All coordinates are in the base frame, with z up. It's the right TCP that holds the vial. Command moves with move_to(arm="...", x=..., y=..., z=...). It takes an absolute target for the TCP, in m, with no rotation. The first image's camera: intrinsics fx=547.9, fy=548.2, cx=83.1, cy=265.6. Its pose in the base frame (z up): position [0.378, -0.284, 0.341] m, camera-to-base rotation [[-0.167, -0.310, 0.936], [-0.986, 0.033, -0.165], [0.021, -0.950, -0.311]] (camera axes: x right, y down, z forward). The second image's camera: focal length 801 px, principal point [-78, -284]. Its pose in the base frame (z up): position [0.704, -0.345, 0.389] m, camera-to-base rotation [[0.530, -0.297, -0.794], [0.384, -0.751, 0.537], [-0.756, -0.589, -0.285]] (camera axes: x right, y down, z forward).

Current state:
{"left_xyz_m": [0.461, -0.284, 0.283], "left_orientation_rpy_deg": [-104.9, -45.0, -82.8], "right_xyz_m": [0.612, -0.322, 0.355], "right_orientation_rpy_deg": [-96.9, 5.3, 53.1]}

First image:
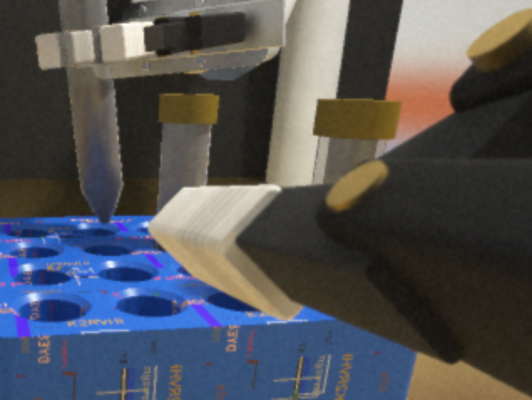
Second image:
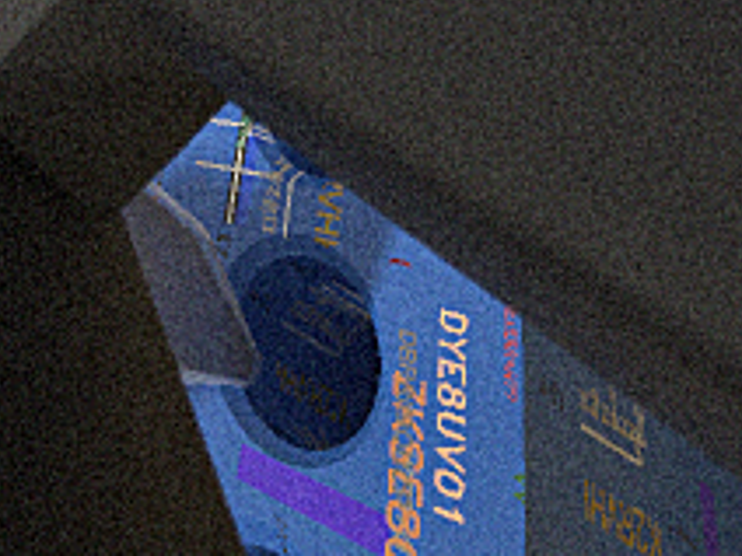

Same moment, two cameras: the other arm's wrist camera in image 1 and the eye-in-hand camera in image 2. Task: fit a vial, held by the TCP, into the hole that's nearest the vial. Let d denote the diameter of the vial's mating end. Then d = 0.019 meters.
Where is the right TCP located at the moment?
[0.612, -0.322, 0.355]
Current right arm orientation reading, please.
[-96.9, 5.3, 53.1]
